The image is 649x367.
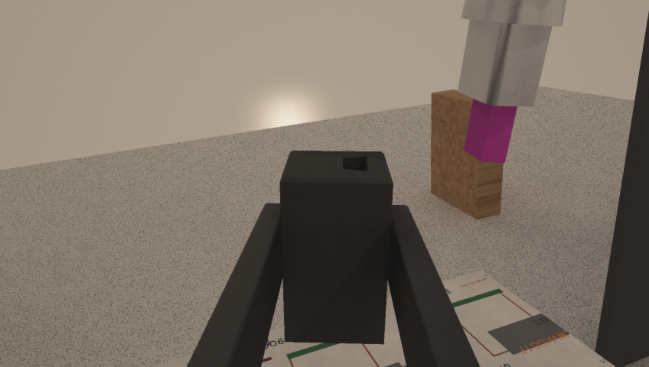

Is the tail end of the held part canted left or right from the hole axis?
right
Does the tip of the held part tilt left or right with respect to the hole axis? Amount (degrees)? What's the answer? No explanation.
4° left
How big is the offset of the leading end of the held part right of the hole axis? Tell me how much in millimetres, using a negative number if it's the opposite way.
31.0
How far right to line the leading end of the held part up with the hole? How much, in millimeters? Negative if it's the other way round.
-31.0
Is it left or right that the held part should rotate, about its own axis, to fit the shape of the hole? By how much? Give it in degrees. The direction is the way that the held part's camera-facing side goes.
13° left
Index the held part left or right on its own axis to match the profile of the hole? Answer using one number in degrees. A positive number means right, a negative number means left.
-13
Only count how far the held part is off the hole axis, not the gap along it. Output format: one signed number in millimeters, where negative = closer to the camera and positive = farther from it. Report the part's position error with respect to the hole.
7.4
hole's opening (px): (355, 163)
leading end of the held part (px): (482, 156)
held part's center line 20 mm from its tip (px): (498, 75)
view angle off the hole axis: 72°
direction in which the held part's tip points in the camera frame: [-0.06, 0.93, 0.37]
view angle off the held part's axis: 74°
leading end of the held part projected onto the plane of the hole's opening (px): (481, 163)
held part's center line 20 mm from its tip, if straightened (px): (492, 75)
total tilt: 4°
